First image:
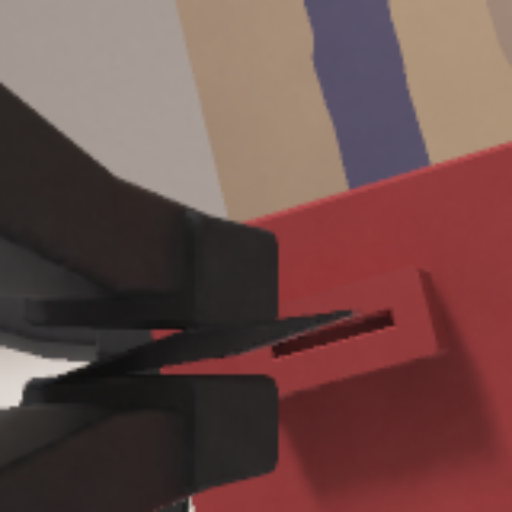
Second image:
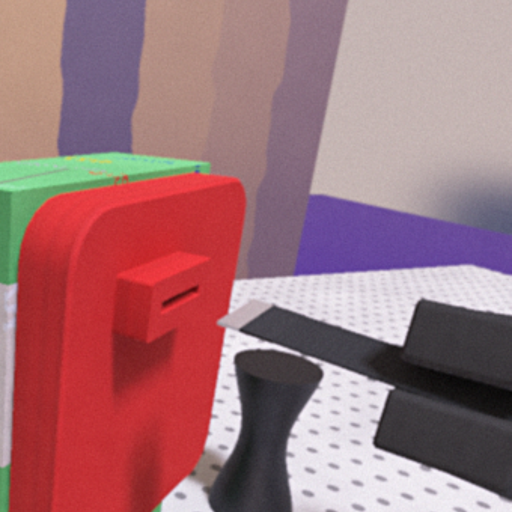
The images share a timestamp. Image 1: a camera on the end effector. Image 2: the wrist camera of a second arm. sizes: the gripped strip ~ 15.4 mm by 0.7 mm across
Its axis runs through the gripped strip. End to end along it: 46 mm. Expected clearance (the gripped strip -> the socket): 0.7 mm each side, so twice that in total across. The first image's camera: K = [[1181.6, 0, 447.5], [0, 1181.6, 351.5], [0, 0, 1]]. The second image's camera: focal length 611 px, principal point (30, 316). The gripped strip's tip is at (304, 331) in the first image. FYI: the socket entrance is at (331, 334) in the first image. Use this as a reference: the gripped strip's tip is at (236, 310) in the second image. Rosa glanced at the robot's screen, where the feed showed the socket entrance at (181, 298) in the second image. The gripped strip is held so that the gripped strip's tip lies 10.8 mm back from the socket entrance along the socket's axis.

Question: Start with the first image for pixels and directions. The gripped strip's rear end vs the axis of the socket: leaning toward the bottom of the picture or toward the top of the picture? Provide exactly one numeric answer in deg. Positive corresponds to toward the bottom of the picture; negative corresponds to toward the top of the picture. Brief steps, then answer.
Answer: Leading end at (304, 331)
30 mm back along its center line: (194, 347)
If it were straight, that would be at (203, 321)
The difference has a component of 26.1 px toward the bottom of the picture
At about 10.44 px/mm, that's 26.1 / 10.44 = 2.5 mm
Its rear end leans asin(2.5 / 30) = 5° that way, so its leading end points toward the top of the picture
Final answer: 5
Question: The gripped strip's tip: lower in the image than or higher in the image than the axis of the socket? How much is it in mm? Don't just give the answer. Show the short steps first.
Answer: Leading end at (304, 331), socket at (331, 334)
Gap along the axis ≈ 10.8 mm
Pushed straight in, it lands at (331, 333)
Its miss has a component of 1.2 px toward the top of the picture
Scale that way ≈ 7.72 px/mm
Offset = 1.2 / 7.72 = 0.2 mm
Final answer: 0.2 mm higher
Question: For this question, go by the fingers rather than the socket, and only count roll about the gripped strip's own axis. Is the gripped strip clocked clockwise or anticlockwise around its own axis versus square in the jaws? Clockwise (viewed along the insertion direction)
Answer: anticlockwise
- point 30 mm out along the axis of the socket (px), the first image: (245, 327)
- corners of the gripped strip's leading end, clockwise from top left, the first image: (247, 348), (361, 308), (363, 313), (249, 353)
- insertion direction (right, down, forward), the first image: [0.20, 0.01, 0.98]
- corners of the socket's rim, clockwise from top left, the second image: (162, 302), (200, 284), (199, 293), (161, 313)
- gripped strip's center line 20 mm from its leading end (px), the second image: (348, 348)
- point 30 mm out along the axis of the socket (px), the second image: (347, 339)
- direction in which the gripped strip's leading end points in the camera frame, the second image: [-0.74, -0.32, 0.59]
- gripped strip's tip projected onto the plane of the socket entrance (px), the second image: (182, 297)
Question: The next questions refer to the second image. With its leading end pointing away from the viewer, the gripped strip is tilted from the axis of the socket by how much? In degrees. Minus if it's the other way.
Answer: 2
